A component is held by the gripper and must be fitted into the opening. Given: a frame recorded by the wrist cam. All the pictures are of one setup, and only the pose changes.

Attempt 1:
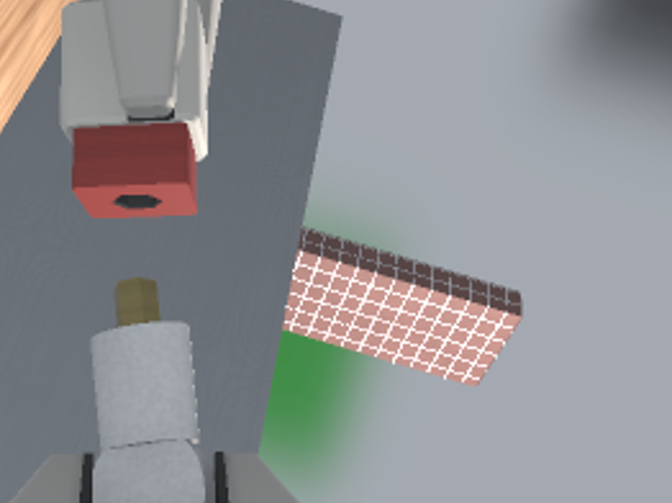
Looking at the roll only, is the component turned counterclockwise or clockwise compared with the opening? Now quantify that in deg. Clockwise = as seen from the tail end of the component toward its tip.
Counterclockwise, 9 deg
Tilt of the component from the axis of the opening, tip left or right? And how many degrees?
Left, 5 deg
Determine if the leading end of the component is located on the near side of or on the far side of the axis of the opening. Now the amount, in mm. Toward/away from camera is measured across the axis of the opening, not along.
Far side, 1.6 mm
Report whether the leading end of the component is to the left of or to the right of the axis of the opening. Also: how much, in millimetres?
Left, 0.3 mm
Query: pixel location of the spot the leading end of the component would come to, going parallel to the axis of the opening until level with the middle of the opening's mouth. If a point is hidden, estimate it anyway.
[134, 205]

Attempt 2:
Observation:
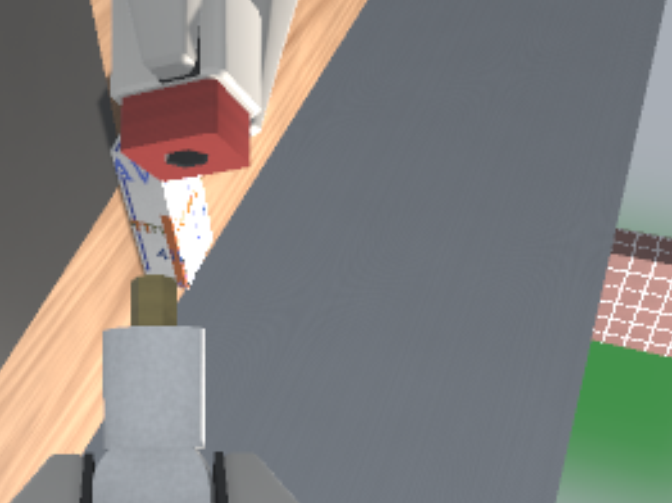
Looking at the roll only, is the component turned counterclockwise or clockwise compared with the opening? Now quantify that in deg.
Clockwise, 19 deg
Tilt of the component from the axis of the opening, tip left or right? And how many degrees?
Left, 1 deg
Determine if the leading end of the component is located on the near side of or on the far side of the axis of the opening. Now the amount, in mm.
Near side, 10.9 mm
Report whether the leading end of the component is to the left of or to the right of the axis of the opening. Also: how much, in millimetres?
Left, 4.4 mm
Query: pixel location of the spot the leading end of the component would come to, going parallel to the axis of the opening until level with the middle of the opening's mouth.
[154, 127]
